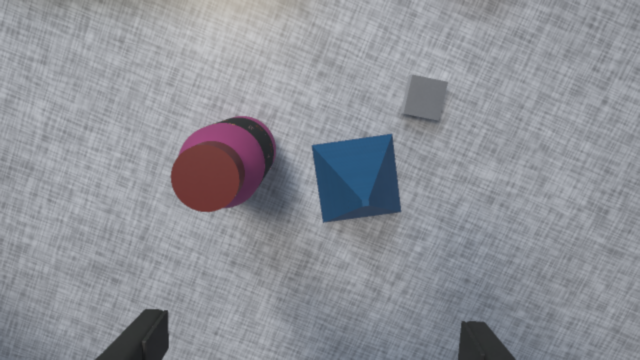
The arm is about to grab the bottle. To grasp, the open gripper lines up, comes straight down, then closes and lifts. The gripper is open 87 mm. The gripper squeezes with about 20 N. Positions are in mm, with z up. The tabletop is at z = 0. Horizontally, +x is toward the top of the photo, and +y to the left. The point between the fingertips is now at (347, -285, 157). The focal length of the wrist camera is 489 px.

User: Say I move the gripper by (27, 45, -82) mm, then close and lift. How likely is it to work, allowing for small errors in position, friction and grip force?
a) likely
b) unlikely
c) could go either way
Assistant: c

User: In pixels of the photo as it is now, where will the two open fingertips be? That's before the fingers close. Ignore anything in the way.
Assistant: (121, 184) and (313, 191)

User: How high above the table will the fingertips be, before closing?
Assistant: 75 mm
